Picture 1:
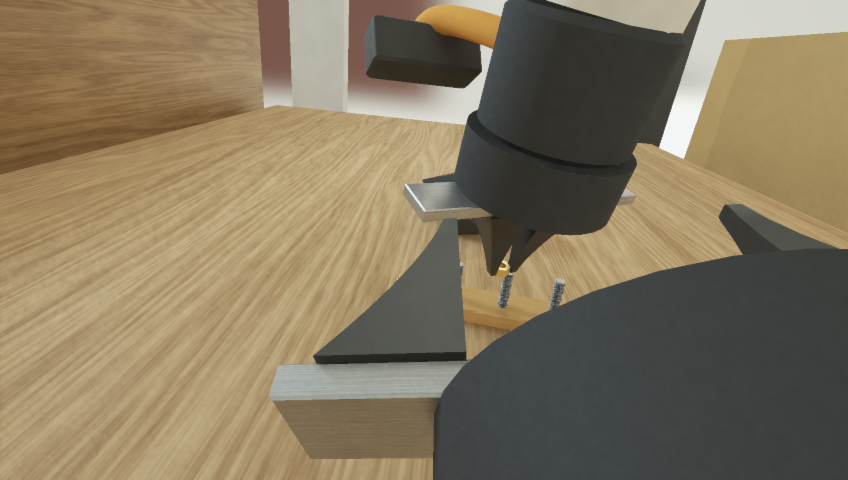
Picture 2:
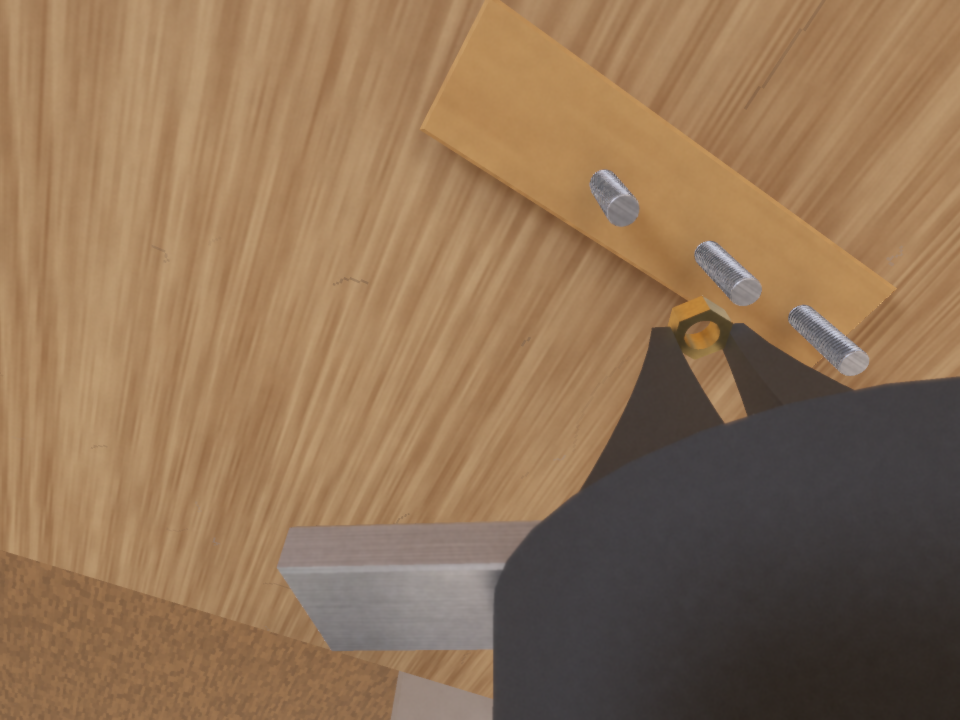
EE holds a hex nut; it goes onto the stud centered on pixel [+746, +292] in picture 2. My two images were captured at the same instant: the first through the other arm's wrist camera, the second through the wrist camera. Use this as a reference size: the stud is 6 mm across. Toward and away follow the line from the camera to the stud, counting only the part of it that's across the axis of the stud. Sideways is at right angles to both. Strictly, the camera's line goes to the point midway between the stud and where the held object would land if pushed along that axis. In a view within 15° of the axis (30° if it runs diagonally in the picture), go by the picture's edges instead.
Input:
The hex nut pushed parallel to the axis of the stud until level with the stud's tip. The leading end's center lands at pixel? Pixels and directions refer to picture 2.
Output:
[689, 313]
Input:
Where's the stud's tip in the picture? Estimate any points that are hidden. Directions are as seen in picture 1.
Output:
[508, 272]
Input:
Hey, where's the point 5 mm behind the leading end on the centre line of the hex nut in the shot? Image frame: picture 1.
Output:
[500, 265]
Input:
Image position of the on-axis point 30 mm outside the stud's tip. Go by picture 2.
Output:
[827, 374]
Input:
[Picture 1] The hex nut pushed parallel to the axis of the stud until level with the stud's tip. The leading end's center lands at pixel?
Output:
[497, 277]
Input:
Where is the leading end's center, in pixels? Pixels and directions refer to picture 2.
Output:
[694, 320]
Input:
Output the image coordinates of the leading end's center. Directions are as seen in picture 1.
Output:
[498, 272]
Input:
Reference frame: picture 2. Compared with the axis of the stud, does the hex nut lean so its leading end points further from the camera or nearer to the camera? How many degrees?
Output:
5.1° nearer
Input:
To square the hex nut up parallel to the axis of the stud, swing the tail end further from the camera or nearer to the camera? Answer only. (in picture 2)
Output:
Nearer
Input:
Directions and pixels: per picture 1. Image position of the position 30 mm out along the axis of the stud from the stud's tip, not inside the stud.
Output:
[518, 224]
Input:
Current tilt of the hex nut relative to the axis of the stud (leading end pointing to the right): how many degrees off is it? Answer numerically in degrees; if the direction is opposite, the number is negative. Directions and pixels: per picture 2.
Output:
4.2
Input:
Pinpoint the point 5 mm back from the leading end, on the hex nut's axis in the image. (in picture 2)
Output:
[702, 335]
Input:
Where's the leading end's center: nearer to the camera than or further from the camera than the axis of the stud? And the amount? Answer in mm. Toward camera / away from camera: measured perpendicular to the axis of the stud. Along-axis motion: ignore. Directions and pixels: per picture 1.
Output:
9 mm nearer
